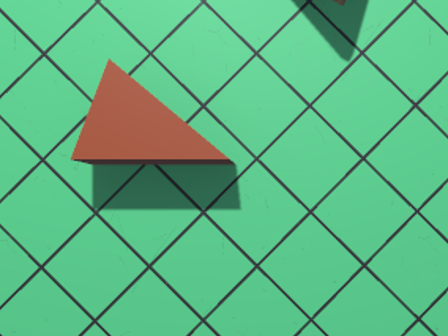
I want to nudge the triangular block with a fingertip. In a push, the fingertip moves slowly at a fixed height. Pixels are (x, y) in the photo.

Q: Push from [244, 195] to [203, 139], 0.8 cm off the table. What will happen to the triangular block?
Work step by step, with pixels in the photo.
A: In the photo, it goes mostly up.
The center of mass is at [144, 130]. Projected to the push's height, it's at [148, 132].
The push's line passes right of the center of mass.
Pushing up, right of the center of mass, turns it counterclockwise.
Answer: It slides, and turns counterclockwise by about 20° (seen from above).
